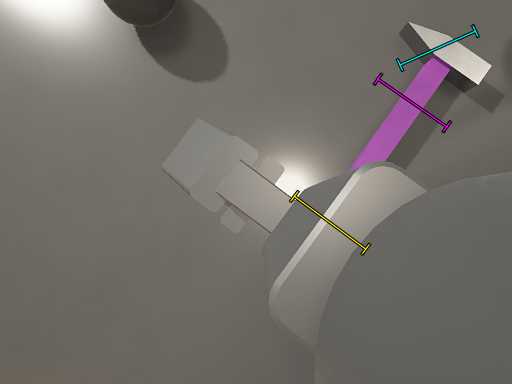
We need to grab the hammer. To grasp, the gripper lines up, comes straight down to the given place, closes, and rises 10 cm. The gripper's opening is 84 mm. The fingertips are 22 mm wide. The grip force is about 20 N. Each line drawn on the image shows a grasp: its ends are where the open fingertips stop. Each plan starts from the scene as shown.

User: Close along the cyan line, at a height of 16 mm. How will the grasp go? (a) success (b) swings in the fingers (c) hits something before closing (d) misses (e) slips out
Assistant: a

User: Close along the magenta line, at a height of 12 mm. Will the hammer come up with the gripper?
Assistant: Yes

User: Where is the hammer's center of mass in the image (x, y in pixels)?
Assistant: [436, 72]
